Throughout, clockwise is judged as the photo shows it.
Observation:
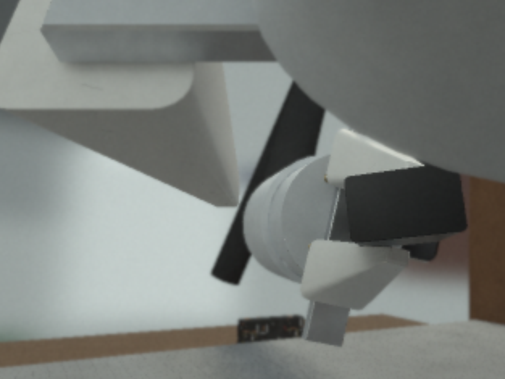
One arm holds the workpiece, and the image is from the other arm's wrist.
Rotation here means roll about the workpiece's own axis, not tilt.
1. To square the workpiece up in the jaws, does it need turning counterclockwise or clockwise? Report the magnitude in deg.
Clockwise, 18.4 degrees
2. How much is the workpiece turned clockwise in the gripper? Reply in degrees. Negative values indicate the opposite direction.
-18.4
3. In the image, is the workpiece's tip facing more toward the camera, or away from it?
Toward
